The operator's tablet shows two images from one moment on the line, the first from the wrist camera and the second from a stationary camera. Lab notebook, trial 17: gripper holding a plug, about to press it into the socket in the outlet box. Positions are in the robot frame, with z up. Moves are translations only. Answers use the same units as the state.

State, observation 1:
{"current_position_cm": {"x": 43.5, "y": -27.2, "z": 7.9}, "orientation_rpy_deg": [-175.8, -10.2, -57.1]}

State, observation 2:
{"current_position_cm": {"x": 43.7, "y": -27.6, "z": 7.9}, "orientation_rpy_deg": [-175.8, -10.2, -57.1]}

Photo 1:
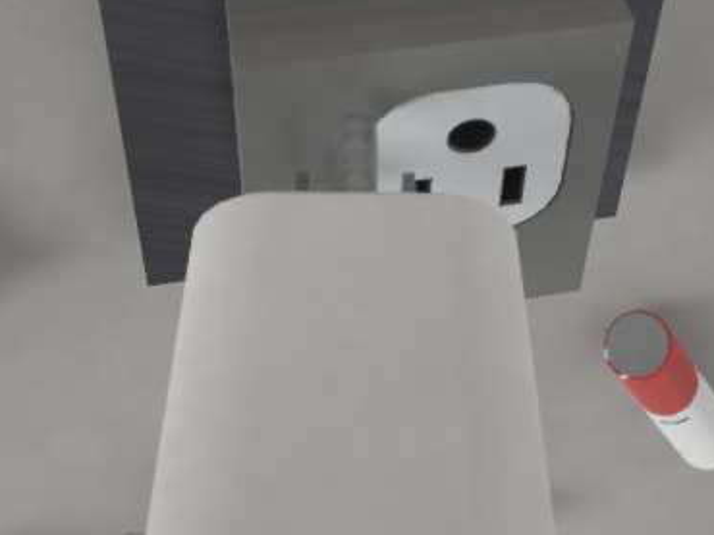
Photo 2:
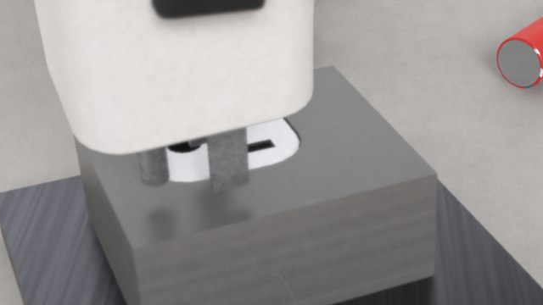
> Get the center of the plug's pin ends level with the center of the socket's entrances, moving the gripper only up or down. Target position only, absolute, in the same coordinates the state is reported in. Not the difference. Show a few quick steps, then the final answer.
Now at {"x": 43.7, "y": -27.6, "z": 7.9}
Move by {"x": 0.0, "y": 0.0, "z": -0.4}
x: 43.7 + 0.0 = 43.7
y: -27.6 + 0.0 = -27.6
z: 7.9 - 0.4 = 7.5
=> {"x": 43.7, "y": -27.6, "z": 7.5}
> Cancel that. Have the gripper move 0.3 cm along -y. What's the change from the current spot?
{"x": 0.0, "y": -0.3, "z": 0.0}
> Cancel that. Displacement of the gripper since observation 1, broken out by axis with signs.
{"x": 0.2, "y": -0.4, "z": 0.0}
